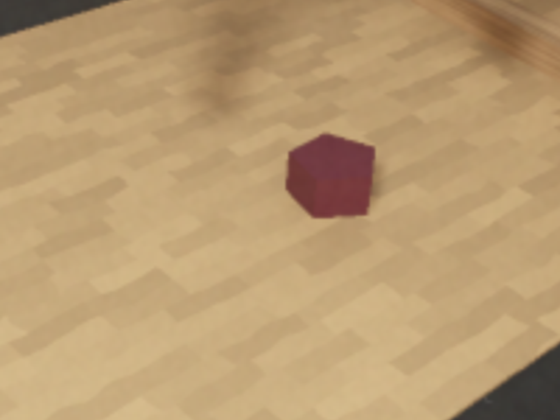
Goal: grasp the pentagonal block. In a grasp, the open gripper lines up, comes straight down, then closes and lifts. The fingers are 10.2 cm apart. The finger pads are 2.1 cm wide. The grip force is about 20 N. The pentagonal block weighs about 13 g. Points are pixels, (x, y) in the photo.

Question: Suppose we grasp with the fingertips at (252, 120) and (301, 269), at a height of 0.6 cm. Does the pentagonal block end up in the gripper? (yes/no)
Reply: no
